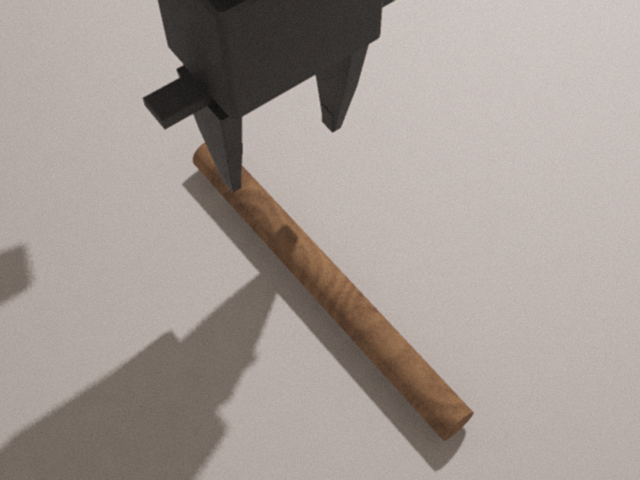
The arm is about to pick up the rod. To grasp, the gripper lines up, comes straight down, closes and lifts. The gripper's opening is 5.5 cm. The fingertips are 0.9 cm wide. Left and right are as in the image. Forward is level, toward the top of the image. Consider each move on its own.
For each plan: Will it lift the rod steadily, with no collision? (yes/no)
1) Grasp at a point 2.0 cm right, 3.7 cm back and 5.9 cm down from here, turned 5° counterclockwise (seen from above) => yes
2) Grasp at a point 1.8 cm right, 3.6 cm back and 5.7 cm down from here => yes
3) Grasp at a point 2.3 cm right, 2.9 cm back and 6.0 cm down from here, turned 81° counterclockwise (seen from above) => no
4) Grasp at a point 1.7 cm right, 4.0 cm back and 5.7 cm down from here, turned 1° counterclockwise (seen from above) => yes
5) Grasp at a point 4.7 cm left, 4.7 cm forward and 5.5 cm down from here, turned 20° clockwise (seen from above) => no
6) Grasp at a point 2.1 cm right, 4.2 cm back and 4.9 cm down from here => no
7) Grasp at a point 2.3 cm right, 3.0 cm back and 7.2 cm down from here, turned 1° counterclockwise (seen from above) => no
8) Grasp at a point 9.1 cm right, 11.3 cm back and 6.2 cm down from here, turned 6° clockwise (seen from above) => yes
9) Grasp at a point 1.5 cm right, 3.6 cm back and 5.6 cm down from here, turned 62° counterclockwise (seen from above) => no
